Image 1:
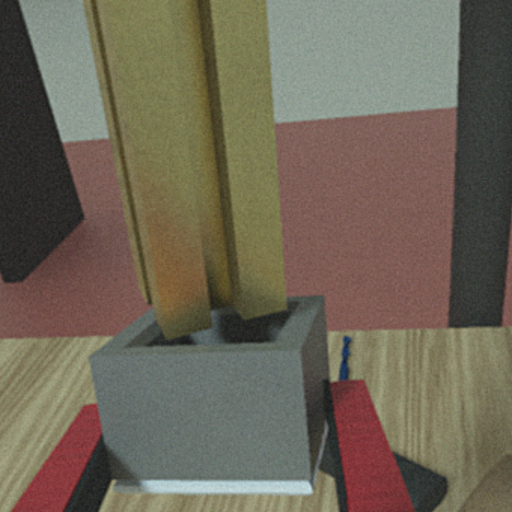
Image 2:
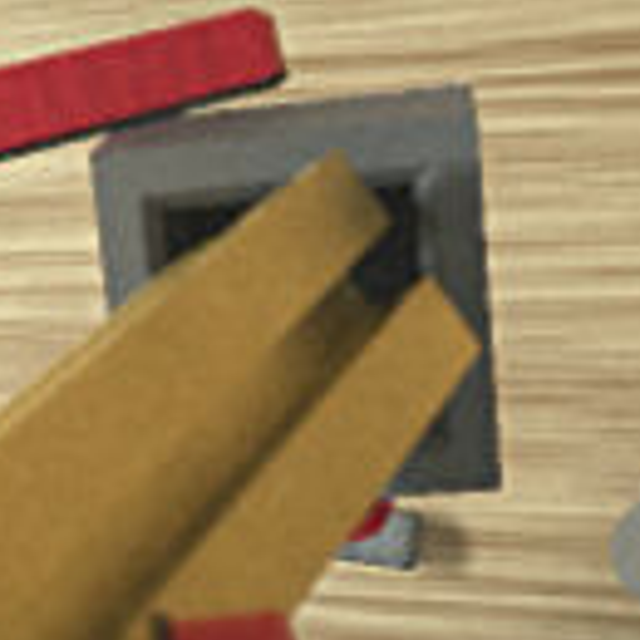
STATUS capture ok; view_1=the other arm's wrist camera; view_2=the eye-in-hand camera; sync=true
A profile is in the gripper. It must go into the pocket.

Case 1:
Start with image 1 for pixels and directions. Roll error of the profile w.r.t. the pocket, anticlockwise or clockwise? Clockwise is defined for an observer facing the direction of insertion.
Anticlockwise

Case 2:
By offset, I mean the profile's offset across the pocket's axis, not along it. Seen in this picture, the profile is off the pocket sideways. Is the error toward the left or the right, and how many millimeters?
Toward the left, 1 mm

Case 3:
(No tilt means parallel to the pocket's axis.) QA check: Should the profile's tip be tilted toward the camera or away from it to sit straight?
The tip should be tilted 14.1° toward the camera.

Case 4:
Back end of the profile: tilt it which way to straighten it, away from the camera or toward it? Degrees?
Away from the camera, 14.1°

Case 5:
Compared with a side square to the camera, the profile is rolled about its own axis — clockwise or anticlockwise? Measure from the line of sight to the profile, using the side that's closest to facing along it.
Anticlockwise

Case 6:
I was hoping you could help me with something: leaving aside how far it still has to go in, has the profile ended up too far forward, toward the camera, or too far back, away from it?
back

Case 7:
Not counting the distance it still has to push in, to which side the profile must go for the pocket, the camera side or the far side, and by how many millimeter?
To the camera side, 2 mm.
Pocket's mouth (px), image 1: x=218, y=322
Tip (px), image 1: x=209, y=298
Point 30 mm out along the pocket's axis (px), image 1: x=196, y=135
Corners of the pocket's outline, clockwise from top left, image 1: x=135, y=344, x=177, y=308, x=291, y=303, x=269, y=339
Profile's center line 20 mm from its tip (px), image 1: x=193, y=182
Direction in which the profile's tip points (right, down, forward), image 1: [0.07, 0.84, 0.54]
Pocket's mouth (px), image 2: x=296, y=323
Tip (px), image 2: x=313, y=312
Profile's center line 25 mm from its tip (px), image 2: x=222, y=408
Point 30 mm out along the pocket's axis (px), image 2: x=278, y=410
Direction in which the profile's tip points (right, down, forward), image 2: [0.40, -0.37, 0.84]
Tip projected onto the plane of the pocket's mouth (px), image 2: x=315, y=303
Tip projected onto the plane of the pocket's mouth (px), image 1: x=212, y=320
